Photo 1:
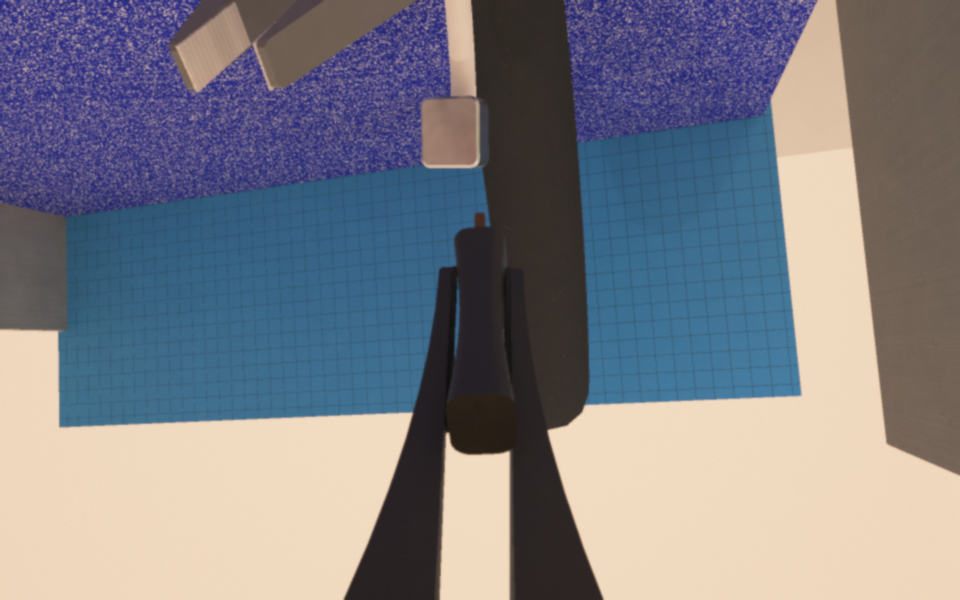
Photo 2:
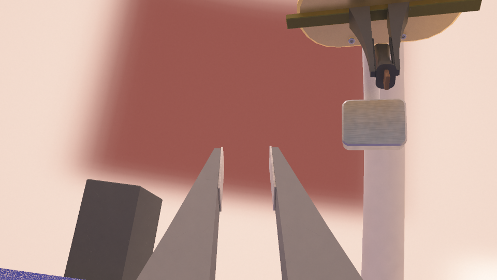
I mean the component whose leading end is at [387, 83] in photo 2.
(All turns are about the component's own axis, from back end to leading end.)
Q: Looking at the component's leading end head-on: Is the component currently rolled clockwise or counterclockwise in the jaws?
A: Clockwise
